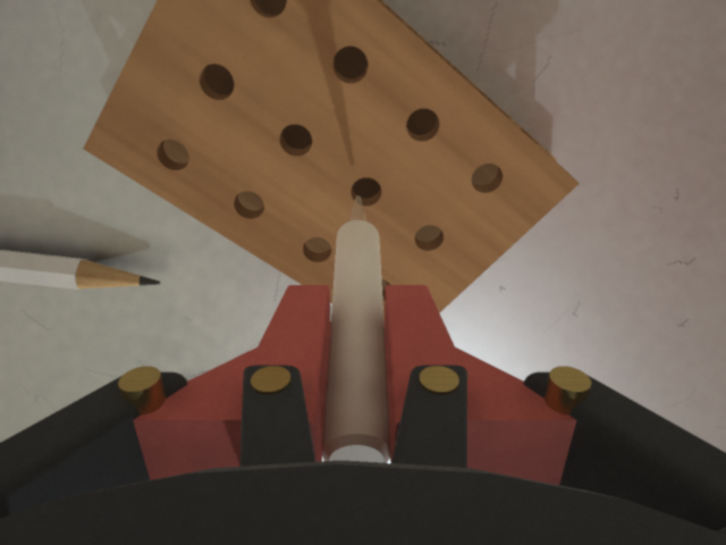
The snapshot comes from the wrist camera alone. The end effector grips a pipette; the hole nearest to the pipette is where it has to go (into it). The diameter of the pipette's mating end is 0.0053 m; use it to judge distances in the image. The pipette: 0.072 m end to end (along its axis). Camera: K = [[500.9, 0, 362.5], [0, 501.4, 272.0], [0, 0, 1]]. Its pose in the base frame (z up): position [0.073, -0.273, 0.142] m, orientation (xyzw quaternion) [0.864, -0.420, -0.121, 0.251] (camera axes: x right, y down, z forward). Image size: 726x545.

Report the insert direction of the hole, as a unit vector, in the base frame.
[0.00, 0.00, -1.00]

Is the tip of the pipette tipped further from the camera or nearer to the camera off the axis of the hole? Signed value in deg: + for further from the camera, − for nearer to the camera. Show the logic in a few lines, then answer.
If it were straight, the pipette would be seen about 24° from end-on
It's seen about 29° from end-on
Its back end leans 29 - 24 = 5° further from the camera, so its tip points nearer to the camera
Answer: -5

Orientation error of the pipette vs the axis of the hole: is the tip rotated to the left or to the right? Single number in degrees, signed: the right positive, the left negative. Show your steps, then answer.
Tip at (358, 197)
50 mm back along its center line: (357, 341)
If it were straight, that would be at (356, 322)
The difference has a component of 0.7 px to the right
At about 6.01 px/mm, that's 0.7 / 6.01 = 0.1 mm
Its back end leans asin(0.1 / 50) = 0° that way
Answer: 0

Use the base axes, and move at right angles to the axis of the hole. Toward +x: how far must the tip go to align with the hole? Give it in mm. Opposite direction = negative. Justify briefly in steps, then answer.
Move to the right ≈ 2.0 mm, along [0.62, -0.79, 0.00]
Move further from the camera ≈ 0.1 mm, along [-0.79, -0.62, 0.00]
x: 2.0 × 0.62 + 0.1 × -0.79 = 1.2 mm
Answer: 1.2

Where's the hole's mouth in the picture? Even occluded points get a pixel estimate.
(366, 192)

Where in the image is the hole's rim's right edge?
(381, 192)

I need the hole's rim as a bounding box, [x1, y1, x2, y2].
[350, 177, 381, 206]

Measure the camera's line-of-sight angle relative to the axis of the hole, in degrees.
23

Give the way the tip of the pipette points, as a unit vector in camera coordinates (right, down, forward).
[0.00, -0.61, 0.80]

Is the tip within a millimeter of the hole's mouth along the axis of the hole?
no

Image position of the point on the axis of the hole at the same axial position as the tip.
(366, 197)

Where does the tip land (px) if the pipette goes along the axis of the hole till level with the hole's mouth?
(358, 191)
